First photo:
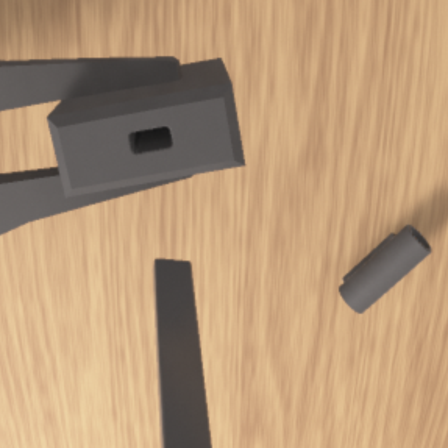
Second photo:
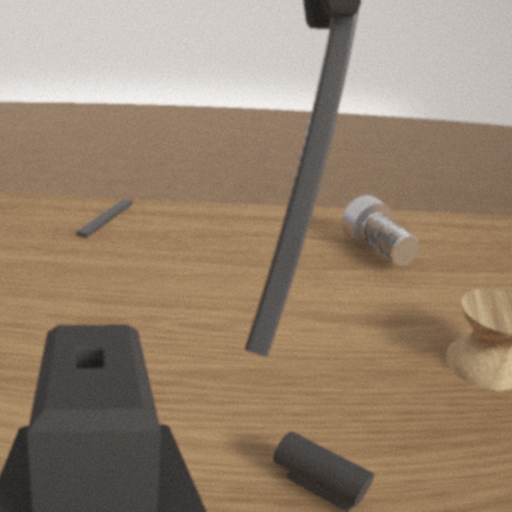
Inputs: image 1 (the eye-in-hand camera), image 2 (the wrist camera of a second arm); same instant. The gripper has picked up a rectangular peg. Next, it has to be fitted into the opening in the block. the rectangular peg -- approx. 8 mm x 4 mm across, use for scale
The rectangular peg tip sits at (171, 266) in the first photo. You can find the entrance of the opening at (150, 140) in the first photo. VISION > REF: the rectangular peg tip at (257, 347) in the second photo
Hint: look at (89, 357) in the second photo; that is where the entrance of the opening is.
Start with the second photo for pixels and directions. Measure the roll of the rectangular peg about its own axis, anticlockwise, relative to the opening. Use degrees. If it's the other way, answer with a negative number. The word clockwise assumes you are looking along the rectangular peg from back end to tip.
-19
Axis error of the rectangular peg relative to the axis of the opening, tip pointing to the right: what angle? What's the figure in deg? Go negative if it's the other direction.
-15
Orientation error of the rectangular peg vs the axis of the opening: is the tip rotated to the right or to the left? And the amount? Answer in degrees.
left, 15°
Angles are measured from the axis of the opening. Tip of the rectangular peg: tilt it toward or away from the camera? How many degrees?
Away, 3°
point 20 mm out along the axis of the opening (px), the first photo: (145, 168)
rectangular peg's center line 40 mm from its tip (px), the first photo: (183, 415)
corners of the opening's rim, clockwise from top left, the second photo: (76, 347), (102, 347), (104, 367), (75, 368)
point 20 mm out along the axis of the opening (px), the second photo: (87, 236)
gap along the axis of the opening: 1 mm
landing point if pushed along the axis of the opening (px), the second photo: (256, 352)
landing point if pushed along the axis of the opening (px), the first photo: (172, 265)
